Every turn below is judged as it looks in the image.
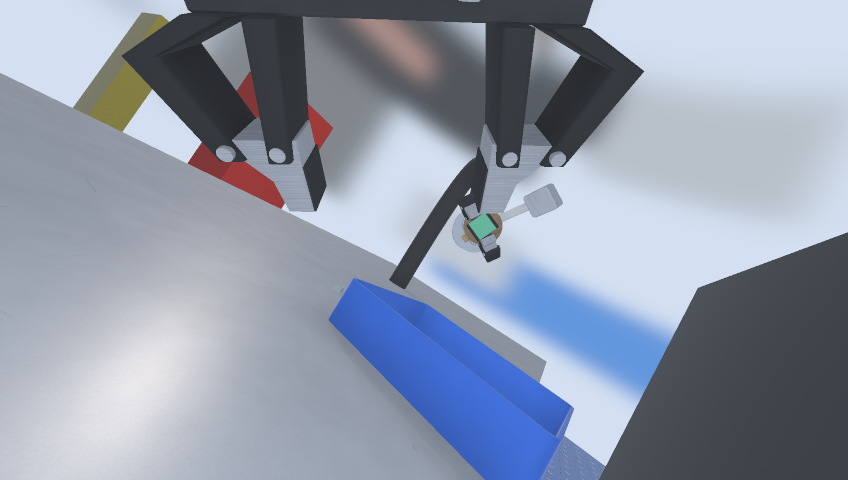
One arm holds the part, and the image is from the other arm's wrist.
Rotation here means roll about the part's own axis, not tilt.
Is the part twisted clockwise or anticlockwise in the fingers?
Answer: anticlockwise
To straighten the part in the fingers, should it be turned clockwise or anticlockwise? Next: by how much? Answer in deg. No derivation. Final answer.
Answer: 9.7 degrees clockwise
